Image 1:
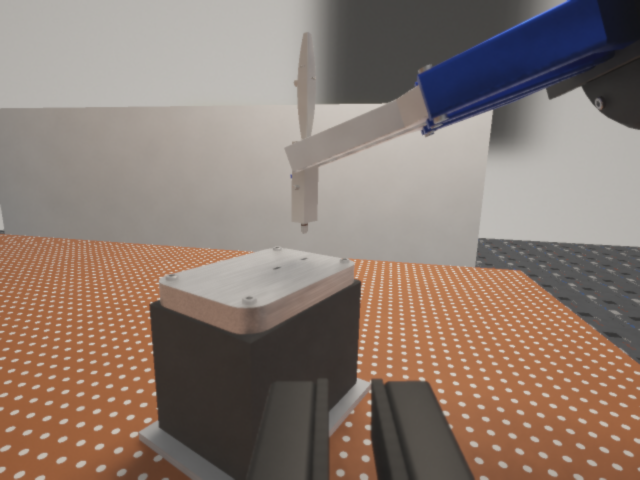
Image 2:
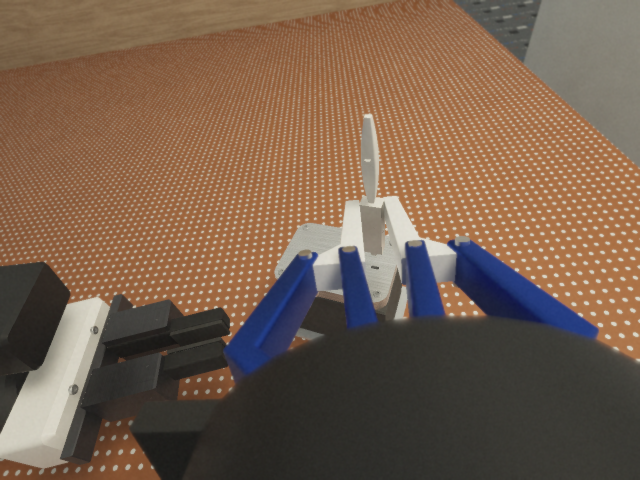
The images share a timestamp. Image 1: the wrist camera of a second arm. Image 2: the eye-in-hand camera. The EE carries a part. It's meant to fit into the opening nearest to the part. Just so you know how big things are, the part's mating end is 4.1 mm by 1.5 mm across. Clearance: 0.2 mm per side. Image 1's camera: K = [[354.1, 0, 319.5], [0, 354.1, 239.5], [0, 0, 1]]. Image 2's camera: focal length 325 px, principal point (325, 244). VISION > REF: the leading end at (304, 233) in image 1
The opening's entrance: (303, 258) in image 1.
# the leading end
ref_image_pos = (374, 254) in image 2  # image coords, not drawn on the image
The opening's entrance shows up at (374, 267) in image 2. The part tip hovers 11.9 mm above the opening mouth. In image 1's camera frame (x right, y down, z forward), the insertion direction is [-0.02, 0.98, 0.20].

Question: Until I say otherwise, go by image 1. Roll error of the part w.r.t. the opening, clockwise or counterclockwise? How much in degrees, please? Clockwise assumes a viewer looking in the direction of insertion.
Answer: Can't tell exactly from this view: somewhere between 13 deg clockwise and 22 deg counterclockwise. A closer look or another angle would help.
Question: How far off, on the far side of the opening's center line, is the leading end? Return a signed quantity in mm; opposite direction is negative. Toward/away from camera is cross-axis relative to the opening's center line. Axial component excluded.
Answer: -0.1
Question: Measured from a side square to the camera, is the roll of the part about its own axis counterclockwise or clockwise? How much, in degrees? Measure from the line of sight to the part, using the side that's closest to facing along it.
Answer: Hard to tell from this view: somewhere between 46 deg clockwise and 5 deg counterclockwise. I'd look again from closer, or from another side.
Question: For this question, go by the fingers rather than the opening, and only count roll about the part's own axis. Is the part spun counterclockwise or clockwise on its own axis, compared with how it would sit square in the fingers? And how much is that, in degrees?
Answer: Hard to tell from this view: somewhere between 28 deg clockwise and 6 deg counterclockwise. I'd look again from closer, or from another side.
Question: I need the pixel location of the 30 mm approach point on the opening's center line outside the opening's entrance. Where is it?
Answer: (304, 193)
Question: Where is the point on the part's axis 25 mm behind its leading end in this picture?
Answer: (305, 177)
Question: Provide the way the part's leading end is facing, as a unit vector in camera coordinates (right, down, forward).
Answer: [-0.02, 0.98, 0.20]
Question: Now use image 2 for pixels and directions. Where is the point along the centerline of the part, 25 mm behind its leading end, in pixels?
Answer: (372, 223)
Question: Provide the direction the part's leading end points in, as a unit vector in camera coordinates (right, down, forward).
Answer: [0.14, 0.65, 0.74]
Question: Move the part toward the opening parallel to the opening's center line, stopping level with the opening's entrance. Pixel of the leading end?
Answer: (374, 267)
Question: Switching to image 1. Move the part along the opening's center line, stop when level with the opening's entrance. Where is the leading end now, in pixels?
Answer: (304, 258)
